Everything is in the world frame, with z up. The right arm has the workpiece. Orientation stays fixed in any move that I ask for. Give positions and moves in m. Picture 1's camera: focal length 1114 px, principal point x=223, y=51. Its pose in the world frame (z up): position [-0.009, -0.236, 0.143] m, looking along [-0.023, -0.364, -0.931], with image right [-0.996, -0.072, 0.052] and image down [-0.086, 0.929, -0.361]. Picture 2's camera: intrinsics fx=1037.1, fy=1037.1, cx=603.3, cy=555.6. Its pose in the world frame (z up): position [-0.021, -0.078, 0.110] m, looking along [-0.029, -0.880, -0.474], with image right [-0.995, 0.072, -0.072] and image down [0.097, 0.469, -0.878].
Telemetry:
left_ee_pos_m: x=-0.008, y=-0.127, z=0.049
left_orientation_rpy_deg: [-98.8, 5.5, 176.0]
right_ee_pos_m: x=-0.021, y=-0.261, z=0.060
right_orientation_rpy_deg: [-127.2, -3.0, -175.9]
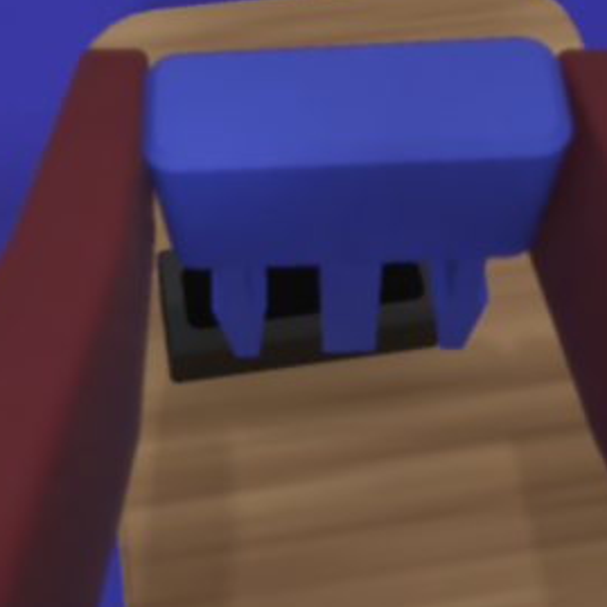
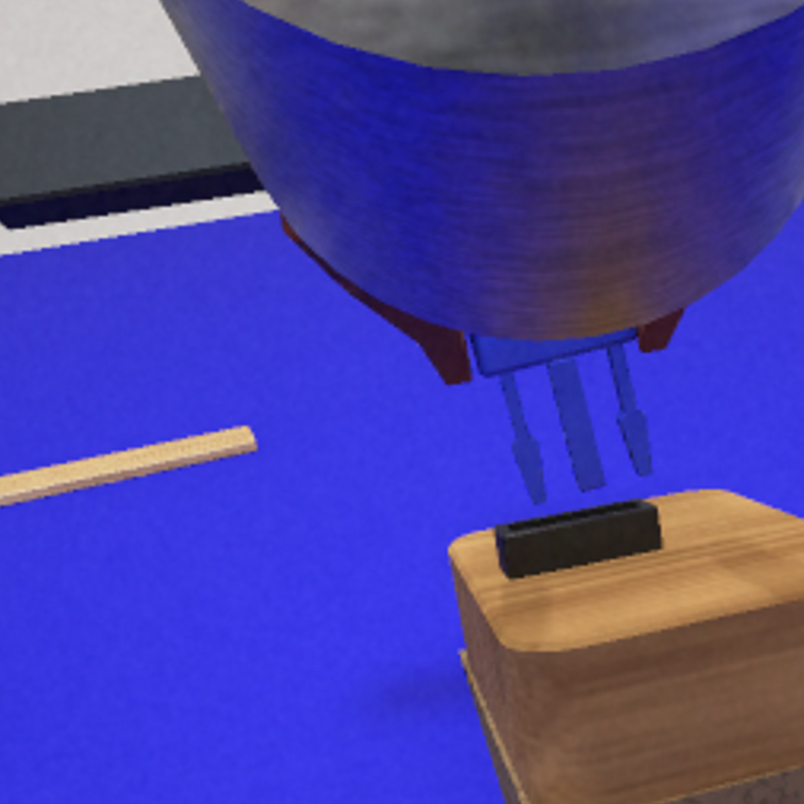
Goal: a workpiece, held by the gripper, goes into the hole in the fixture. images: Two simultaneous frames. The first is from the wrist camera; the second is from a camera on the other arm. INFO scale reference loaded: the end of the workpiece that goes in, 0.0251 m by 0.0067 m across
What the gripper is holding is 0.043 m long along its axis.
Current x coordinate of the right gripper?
-0.021
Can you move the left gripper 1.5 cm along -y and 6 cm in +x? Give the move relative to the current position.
x=0.060, y=-0.015, z=0.000
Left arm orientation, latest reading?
[-98.8, 5.5, 176.0]
